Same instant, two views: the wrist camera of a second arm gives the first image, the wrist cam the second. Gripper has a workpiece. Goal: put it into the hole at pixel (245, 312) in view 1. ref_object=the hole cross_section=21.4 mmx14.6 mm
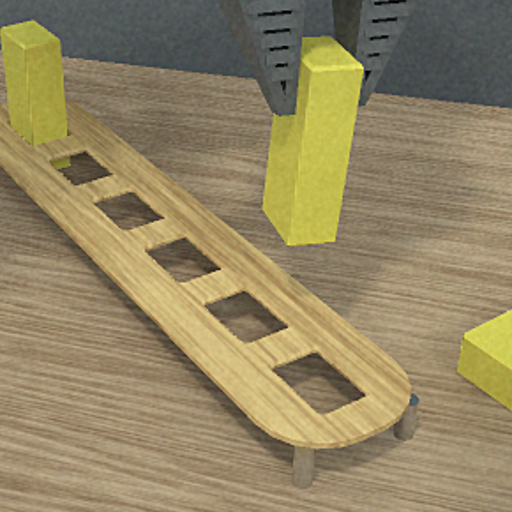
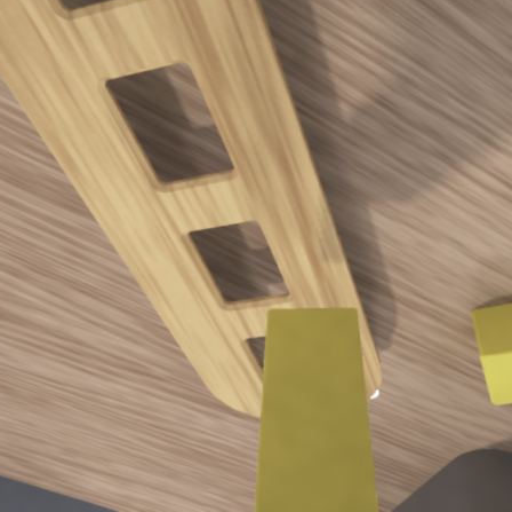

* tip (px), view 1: [297, 226]
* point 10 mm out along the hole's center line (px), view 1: [246, 282]
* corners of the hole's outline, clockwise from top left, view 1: [201, 301], [245, 285], [290, 324], [245, 342]
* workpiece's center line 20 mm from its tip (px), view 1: [307, 158]
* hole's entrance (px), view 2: [239, 268]
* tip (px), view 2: [312, 347]
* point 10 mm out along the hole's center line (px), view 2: [230, 308]
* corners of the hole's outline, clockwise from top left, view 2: [184, 235], [256, 222], [290, 299], [224, 309]
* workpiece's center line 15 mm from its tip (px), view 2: [314, 437]
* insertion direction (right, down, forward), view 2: [0.04, -0.60, 0.80]
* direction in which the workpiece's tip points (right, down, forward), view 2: [-0.04, -0.58, 0.81]
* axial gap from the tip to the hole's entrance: 21.5 mm
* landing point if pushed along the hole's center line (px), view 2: [319, 252]
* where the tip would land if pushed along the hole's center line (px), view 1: [293, 292]

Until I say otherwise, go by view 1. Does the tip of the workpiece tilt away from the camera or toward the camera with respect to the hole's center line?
toward

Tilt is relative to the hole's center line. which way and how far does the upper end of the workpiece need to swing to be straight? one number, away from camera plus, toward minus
-3°

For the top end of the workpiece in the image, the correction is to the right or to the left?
left

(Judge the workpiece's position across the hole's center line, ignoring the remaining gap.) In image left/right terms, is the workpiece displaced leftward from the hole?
No

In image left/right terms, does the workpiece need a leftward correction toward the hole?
Yes

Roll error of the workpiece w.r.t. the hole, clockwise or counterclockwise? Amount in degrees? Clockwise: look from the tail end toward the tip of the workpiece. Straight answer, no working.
16 degrees clockwise

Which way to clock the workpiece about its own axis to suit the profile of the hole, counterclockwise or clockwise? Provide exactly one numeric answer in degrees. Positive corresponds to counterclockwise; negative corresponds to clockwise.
16

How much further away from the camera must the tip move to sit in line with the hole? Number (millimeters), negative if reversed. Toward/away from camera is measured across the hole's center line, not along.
-10.6

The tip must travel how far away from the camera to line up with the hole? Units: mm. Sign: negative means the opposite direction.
-10.6
